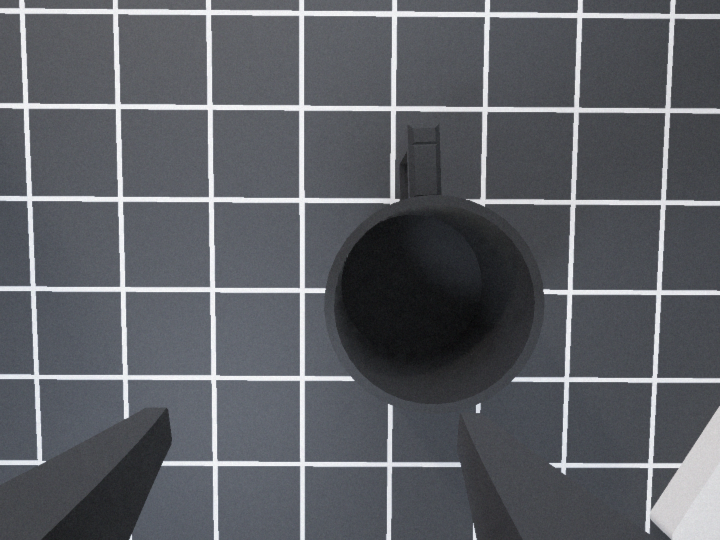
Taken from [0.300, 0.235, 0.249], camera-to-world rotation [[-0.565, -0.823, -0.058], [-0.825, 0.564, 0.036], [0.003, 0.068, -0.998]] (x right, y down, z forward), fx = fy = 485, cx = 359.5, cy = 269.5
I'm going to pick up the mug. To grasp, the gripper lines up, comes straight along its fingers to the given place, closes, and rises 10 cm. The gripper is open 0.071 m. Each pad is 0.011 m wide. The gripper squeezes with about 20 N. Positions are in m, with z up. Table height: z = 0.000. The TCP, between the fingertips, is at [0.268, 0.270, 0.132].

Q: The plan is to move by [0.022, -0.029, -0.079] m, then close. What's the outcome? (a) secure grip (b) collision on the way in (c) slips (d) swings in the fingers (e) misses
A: a

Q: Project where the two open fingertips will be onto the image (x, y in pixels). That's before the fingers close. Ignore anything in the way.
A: [272, 266] and [448, 269]

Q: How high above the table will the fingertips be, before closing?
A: 0.053 m

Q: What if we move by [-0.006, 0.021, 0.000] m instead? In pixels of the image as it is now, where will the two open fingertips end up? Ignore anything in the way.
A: [116, 490] and [402, 494]

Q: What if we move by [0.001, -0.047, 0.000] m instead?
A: [325, 315] and [617, 320]
